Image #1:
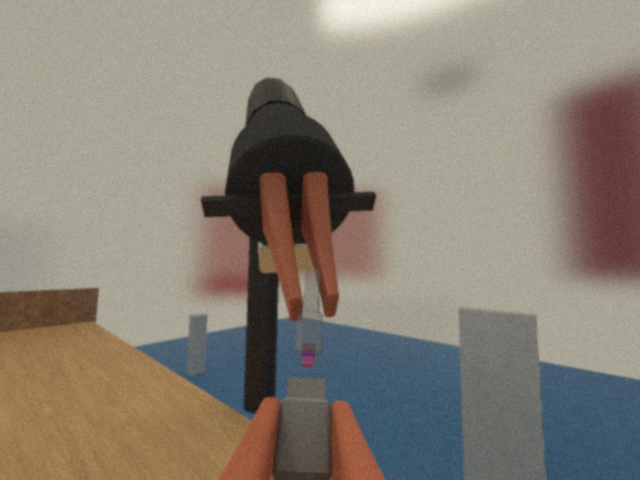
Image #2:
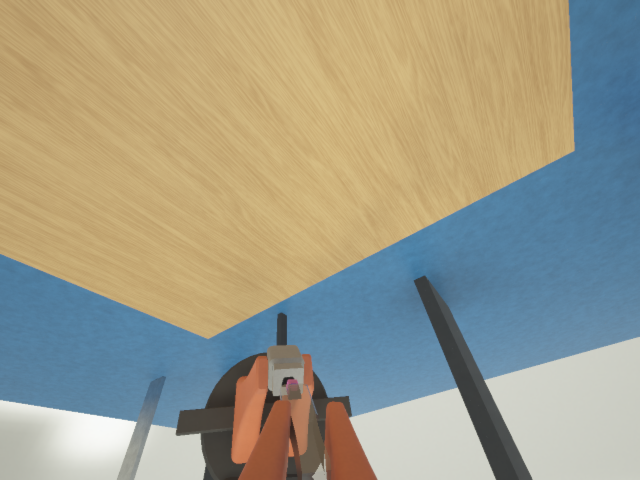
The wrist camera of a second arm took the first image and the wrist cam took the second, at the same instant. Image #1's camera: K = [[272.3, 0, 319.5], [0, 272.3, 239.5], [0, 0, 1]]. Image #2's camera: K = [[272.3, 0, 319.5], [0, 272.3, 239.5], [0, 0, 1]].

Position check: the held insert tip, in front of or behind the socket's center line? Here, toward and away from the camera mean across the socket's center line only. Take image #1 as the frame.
behind

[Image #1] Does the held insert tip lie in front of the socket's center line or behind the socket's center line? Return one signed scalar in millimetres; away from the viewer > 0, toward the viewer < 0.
3

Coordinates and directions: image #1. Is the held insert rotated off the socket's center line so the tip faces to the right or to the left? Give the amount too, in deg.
0°

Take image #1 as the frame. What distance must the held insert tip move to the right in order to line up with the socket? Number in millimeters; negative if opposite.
0

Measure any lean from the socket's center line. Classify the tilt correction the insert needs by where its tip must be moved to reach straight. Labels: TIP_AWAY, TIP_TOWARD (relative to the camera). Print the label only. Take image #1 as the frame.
TIP_TOWARD

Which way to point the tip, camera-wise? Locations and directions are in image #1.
Toward the camera.
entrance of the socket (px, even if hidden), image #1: (306, 385)
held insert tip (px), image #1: (307, 365)
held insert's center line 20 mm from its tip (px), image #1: (310, 315)
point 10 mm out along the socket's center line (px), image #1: (308, 355)
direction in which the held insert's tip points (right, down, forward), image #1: [-0.01, 0.67, -0.75]
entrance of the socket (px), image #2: (288, 381)
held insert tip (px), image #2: (292, 383)
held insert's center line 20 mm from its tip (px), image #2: (301, 419)
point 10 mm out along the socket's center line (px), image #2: (292, 395)
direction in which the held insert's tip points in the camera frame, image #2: [-0.23, -0.01, 0.97]
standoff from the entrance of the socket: 8 mm
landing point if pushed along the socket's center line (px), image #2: (289, 373)
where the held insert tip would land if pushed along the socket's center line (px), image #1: (306, 389)
